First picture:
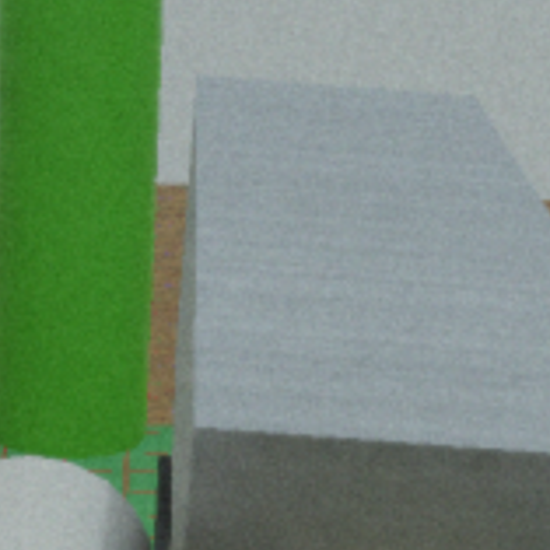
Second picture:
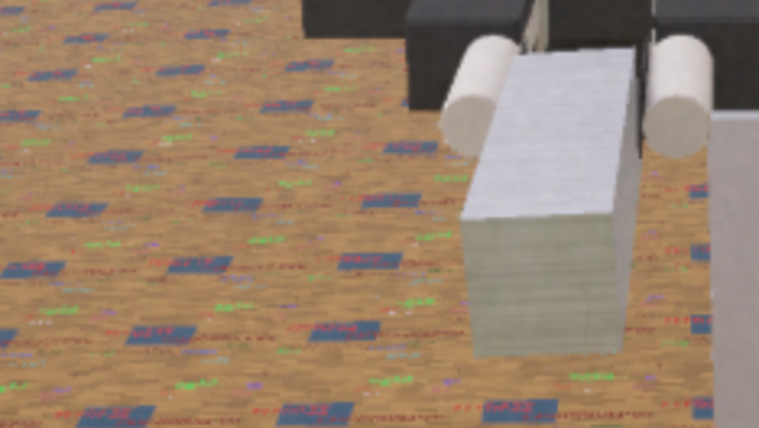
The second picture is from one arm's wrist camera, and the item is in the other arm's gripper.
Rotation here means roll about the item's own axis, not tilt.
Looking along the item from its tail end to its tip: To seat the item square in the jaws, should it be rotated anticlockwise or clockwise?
anticlockwise
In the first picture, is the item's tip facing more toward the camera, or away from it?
away
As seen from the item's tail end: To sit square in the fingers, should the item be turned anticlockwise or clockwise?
anticlockwise
